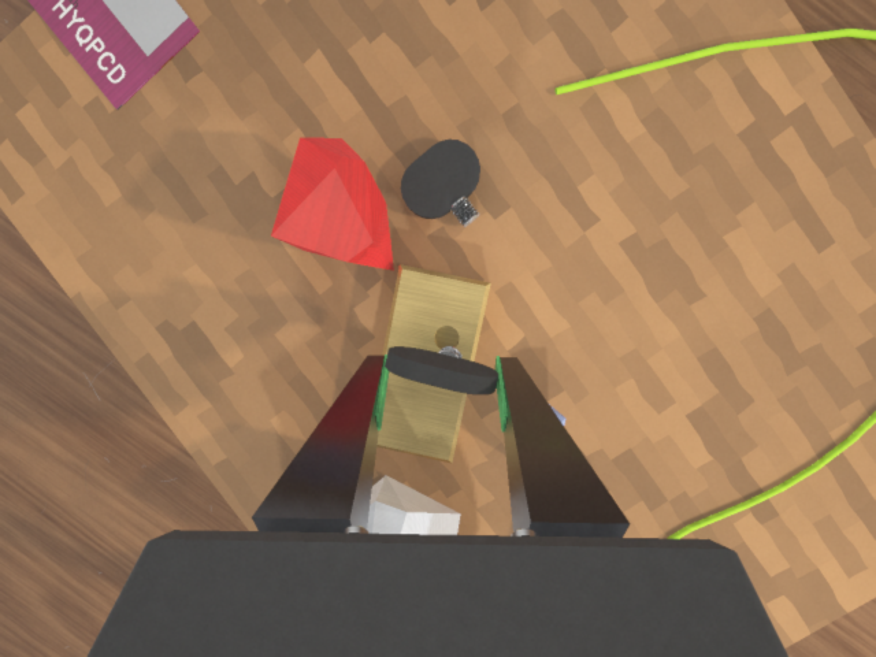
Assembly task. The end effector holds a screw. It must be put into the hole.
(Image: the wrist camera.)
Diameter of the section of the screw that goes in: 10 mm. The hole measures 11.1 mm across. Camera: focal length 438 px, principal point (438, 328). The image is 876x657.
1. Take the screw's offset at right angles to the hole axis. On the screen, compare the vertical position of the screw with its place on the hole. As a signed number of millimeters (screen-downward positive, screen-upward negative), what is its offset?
+4.9 mm
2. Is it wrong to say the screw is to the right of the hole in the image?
No
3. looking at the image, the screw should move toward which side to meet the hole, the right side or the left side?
the left side
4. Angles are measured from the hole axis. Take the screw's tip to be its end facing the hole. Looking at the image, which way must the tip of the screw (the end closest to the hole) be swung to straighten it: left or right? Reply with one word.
left
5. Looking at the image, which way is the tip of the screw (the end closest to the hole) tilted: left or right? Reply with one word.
right
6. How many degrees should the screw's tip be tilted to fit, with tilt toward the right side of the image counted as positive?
-5°
